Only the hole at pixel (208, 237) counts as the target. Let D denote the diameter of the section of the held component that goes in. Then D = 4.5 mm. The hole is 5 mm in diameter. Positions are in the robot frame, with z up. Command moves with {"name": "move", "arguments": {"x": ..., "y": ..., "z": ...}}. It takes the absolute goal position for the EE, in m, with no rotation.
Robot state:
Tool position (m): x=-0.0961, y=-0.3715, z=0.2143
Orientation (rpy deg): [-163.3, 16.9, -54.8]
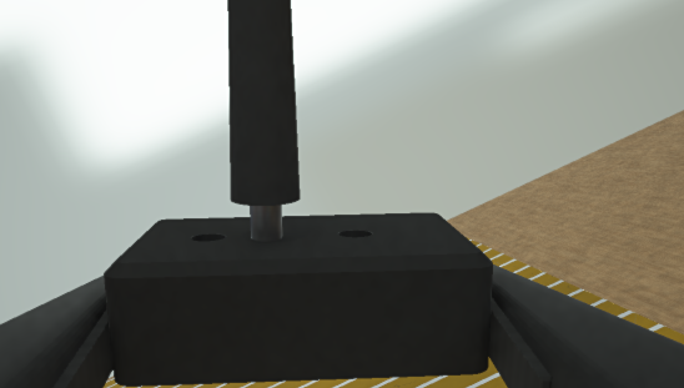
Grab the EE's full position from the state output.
x=-0.0961, y=-0.3715, z=0.2143
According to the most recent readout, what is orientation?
[-163.3, 16.9, -54.8]
